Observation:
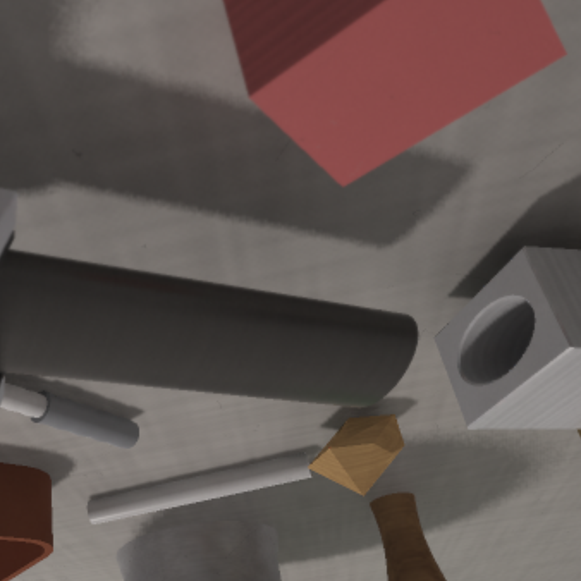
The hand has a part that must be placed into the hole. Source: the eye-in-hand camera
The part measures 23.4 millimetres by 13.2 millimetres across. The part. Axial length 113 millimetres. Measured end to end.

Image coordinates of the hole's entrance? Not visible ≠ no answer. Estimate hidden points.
(493, 341)

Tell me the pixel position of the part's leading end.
(381, 362)

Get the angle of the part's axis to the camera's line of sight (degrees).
51°

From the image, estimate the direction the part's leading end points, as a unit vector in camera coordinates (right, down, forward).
[0.92, 0.13, 0.38]

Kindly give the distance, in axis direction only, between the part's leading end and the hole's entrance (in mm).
26 mm

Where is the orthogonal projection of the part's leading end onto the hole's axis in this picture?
(374, 338)

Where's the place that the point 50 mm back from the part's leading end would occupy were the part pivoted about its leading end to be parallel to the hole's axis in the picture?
(118, 357)

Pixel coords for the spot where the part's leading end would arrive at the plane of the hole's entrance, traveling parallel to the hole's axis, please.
(501, 364)

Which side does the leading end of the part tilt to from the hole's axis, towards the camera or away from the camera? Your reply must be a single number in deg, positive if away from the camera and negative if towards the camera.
8

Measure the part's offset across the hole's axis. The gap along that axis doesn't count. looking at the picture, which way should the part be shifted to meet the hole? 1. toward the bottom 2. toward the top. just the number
2

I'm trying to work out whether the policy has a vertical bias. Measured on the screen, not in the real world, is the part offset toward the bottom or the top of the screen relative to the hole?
Bottom

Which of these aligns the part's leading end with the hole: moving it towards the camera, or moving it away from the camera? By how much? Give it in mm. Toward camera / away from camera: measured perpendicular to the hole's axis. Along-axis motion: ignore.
away, 2 mm

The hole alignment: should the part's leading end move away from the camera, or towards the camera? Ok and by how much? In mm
away, 2 mm

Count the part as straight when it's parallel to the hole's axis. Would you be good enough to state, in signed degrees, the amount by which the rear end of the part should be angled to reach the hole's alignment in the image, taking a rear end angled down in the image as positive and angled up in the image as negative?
+5°

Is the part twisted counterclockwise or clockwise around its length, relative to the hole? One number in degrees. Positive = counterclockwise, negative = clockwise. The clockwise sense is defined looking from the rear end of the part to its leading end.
7
